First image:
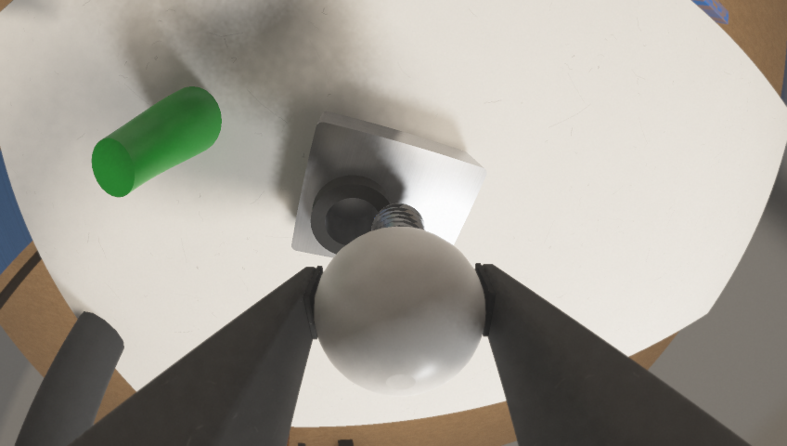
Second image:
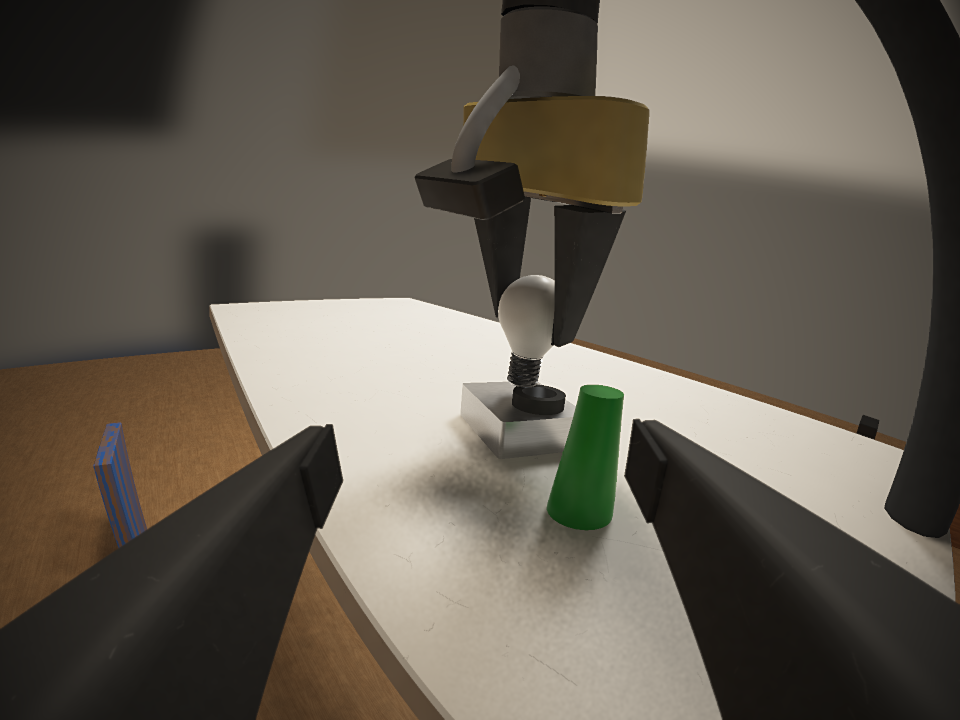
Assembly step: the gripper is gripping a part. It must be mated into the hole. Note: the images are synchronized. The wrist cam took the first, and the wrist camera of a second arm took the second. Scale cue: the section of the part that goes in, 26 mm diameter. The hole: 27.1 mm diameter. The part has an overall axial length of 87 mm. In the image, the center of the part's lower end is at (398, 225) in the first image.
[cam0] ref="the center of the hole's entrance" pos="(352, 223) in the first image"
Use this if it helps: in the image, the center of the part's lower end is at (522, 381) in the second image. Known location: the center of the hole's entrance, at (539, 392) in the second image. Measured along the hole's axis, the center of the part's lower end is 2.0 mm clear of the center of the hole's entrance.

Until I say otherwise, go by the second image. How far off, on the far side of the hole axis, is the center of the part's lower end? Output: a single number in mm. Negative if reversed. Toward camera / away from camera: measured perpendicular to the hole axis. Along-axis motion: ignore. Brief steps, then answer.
The second image: leading end at (522, 381), hole at (539, 392)
The first image: leading end at (398, 225), hole at (352, 223)
Let g be the gap along the axis, d the offset away from the second image's camera, and s the offset to the right in the second image
s ≈ -14.7 mm
In the second image it looks 6.7 mm out along the axis: 0.95 g + 0.3 d + 0.01 s = 6.7
In the first image it looks 22.2 mm across the axis (right is positive): 0.7 d - 0.71 s = 22.2
Solving: g = 1.9 mm, d = 16.8 mm
=> 16.8
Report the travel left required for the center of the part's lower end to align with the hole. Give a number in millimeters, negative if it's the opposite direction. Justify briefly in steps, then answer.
Leading end at (522, 381), hole at (539, 392)
Gap along the axis ≈ 2.0 mm
Pushed straight in, it lands at (521, 383)
Its miss has a component of 18.6 px left
Scale that way ≈ 1.26 px/mm
Offset = 18.6 / 1.26 = 14.8 mm
=> -14.8
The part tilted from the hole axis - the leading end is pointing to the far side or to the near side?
far side
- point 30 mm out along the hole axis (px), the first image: (354, 260)
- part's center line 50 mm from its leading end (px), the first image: (399, 293)
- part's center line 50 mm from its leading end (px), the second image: (533, 322)
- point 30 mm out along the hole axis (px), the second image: (544, 354)
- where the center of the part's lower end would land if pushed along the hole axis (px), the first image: (397, 223)
